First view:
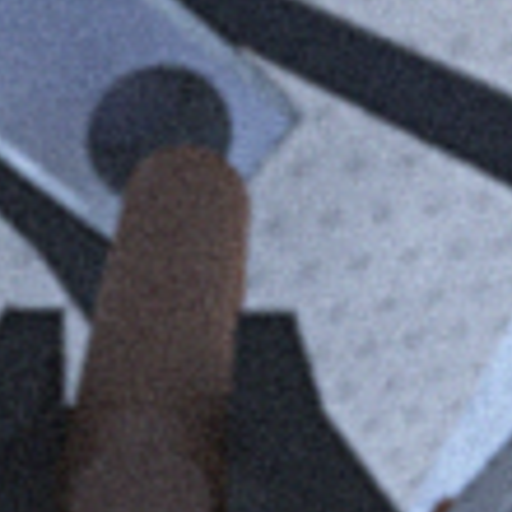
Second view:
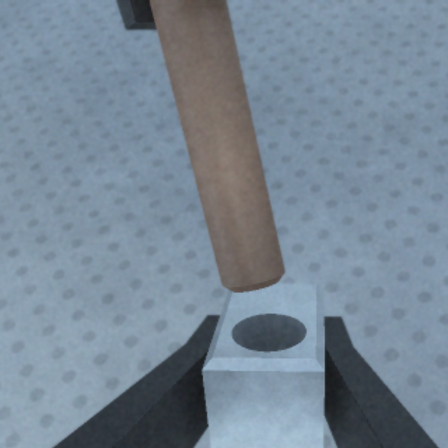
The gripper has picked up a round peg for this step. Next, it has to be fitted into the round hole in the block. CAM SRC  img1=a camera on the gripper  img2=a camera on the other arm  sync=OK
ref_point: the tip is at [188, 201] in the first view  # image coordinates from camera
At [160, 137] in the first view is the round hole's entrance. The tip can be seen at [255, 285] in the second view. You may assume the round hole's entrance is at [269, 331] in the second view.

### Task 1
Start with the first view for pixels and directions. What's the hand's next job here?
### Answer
Swing the round peg's rear end 17 degrees right, pivoting on its tip. Shift the round peg 2.9 mm toward the top of the picture. Then slide it straight in.
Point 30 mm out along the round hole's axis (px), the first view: [237, 238]
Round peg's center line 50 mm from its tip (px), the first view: [151, 436]
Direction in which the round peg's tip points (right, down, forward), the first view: [-0.01, -0.43, 0.90]
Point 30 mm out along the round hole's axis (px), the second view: [264, 190]
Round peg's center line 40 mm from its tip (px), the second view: [203, 64]
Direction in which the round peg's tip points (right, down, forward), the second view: [0.19, 0.93, 0.30]
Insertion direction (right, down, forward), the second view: [-0.02, 0.86, 0.51]
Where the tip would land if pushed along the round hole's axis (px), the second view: [257, 336]
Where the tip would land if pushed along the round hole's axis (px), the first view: [160, 163]
